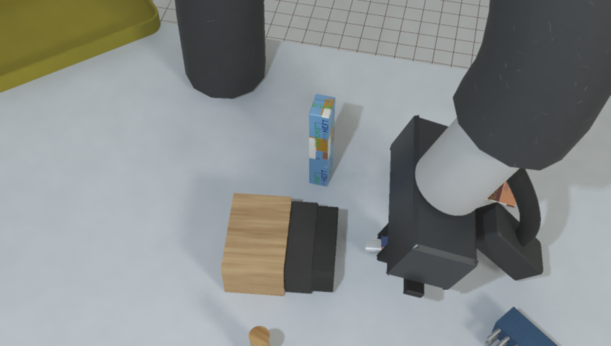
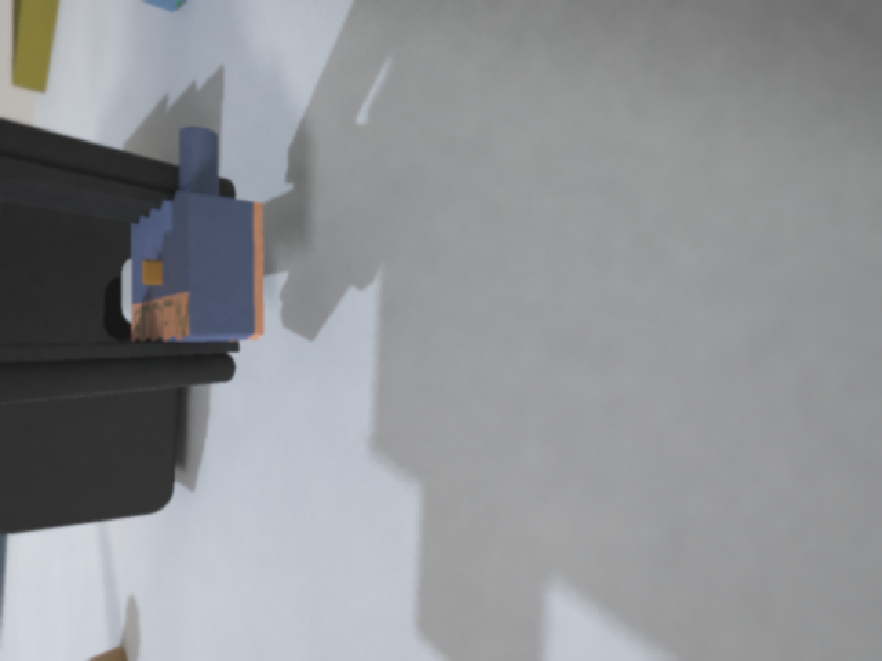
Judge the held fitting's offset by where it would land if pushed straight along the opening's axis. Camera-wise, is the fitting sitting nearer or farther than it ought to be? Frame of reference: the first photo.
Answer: nearer
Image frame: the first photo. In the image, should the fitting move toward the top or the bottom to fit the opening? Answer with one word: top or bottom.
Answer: bottom
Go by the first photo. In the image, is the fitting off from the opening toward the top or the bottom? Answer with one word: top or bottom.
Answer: top
